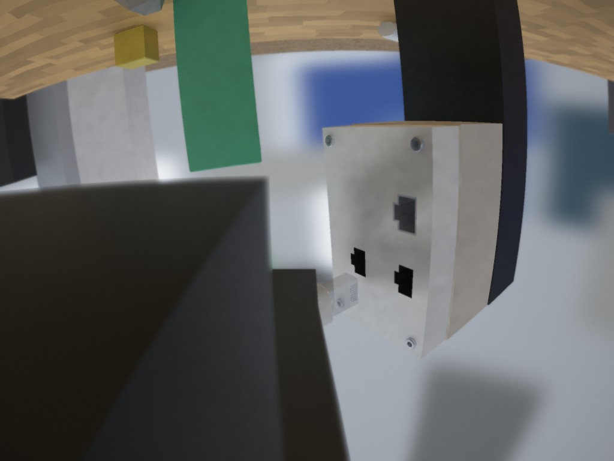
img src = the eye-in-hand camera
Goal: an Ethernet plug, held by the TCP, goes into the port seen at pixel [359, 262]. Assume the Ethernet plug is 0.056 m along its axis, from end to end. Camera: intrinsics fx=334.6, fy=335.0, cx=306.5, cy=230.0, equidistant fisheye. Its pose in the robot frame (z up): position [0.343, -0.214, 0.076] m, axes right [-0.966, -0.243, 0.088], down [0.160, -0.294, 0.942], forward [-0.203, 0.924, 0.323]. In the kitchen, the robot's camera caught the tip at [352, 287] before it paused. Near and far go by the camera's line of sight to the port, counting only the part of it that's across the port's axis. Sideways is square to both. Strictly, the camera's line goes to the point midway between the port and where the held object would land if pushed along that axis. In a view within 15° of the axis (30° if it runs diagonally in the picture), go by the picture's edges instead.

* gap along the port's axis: 10.6 mm
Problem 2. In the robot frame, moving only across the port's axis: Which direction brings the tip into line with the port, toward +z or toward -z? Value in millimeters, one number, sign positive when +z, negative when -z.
-5.3
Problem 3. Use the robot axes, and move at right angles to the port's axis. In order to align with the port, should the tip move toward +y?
yes
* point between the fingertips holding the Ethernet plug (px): [292, 308]
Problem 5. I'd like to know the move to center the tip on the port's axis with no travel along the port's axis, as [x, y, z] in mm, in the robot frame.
[2.5, 6.7, -5.3]
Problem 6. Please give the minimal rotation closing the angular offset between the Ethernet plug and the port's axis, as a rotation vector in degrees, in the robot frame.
[1, 2, 0]
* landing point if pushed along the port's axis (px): [371, 278]
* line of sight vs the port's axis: 52°
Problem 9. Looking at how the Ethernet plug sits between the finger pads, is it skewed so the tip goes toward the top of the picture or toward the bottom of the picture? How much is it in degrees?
7° up
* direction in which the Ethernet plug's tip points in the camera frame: [0.82, -0.28, 0.50]
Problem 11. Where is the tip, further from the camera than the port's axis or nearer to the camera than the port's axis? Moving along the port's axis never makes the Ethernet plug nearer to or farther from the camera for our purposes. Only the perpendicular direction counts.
nearer
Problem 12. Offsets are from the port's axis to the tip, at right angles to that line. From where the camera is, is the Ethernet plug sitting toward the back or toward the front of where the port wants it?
front
